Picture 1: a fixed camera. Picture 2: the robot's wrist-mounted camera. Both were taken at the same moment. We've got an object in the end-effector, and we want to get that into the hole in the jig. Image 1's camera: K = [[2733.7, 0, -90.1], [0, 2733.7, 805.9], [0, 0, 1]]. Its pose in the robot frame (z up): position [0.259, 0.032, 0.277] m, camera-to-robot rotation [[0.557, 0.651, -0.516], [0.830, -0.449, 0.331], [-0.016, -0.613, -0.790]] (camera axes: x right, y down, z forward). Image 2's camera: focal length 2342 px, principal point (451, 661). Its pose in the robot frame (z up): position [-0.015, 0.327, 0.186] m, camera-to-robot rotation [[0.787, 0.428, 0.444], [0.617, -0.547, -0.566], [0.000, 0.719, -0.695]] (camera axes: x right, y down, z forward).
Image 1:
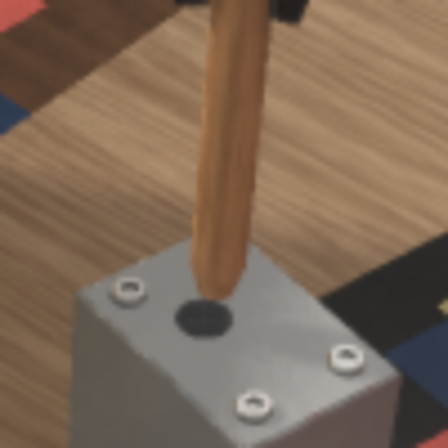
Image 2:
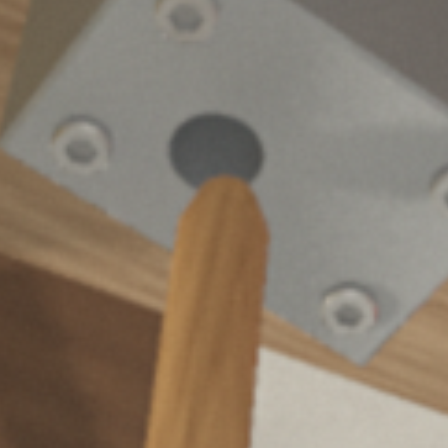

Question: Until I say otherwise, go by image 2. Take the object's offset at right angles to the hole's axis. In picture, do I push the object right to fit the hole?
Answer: No
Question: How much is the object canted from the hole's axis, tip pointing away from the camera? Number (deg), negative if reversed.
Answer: 0
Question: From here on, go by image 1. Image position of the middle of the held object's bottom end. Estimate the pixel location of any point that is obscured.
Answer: (215, 288)
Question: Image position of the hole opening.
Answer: (204, 318)
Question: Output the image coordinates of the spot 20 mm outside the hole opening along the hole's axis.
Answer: (214, 206)
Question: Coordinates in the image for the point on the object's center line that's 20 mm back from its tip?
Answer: (226, 173)
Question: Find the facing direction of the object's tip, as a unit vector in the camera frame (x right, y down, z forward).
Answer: [0.02, 0.61, 0.79]
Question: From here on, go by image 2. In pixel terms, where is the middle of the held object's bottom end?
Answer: (226, 201)
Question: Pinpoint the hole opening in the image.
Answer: (216, 154)
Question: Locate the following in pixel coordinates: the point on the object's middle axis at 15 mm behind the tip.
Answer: (214, 311)
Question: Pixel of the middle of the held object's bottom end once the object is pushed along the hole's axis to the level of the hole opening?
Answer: (231, 158)
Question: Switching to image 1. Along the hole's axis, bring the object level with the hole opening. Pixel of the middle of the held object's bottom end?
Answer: (212, 322)
